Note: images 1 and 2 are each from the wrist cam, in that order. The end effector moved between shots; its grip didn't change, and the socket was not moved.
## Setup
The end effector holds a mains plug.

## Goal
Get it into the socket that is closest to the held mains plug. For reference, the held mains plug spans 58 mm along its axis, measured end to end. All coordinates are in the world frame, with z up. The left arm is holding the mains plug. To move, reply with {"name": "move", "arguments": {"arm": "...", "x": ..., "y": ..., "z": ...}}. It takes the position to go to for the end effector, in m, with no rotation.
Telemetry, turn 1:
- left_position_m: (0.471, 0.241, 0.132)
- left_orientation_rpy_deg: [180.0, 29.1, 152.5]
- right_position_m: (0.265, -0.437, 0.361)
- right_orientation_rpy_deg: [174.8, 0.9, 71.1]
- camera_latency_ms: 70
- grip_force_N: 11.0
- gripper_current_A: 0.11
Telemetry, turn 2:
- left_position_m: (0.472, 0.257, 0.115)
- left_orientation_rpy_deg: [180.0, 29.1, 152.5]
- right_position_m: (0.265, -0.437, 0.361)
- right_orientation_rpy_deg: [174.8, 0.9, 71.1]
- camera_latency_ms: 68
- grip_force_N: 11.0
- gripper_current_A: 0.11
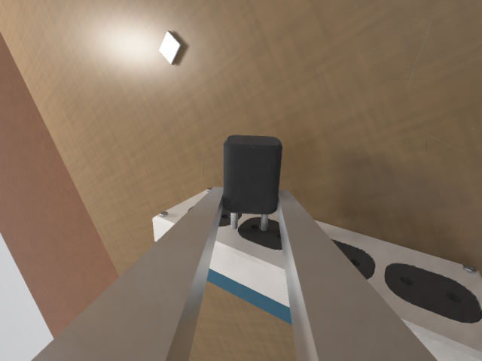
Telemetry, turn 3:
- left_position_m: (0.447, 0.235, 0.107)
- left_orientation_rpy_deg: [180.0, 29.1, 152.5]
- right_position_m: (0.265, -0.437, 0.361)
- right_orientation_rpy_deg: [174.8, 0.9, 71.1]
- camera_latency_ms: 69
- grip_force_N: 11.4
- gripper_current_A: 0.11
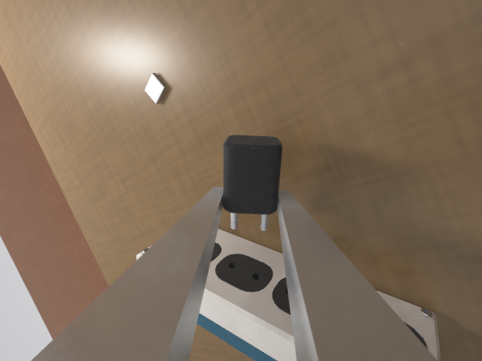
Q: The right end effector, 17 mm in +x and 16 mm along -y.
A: {"name": "move", "arguments": {"arm": "right", "x": 0.282, "y": -0.453, "z": 0.361}}

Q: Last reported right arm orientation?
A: [174.8, 0.9, 71.1]
